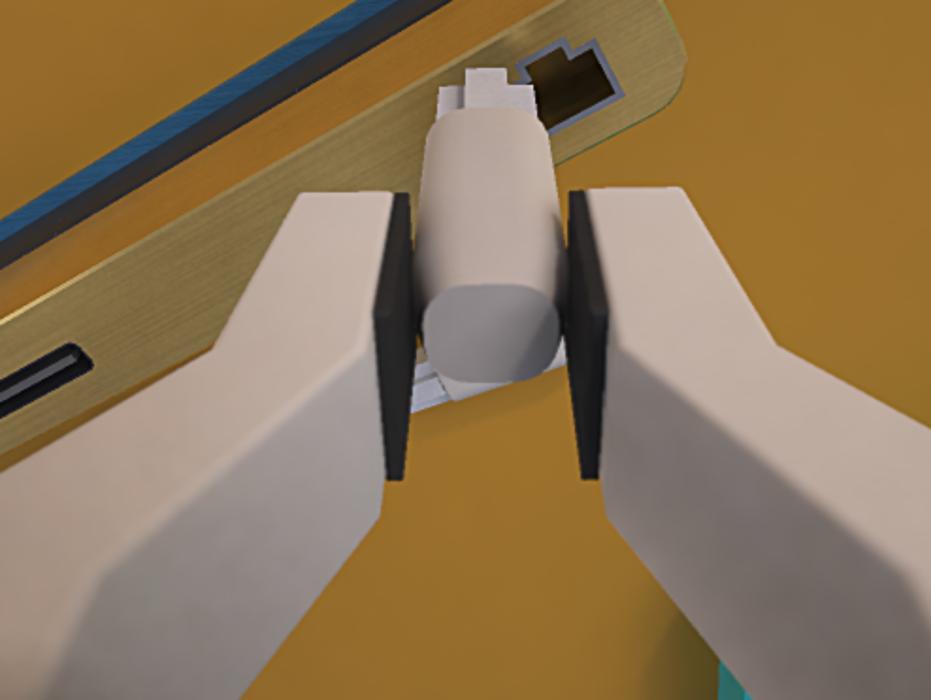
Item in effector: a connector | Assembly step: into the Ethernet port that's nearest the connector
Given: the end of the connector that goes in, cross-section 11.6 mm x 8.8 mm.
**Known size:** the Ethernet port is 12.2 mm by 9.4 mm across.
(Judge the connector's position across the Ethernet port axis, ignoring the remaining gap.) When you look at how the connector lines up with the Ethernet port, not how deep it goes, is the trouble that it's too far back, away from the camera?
No
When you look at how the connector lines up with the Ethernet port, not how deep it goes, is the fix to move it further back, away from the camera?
Yes
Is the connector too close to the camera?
Yes.
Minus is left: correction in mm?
10 mm
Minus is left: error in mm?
-10 mm
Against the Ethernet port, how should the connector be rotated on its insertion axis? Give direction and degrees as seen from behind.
Anticlockwise 29°
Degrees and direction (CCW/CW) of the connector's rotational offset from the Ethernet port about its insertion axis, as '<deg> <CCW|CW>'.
29 CW
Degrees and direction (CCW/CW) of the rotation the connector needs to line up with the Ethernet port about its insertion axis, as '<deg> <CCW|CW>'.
29 CCW
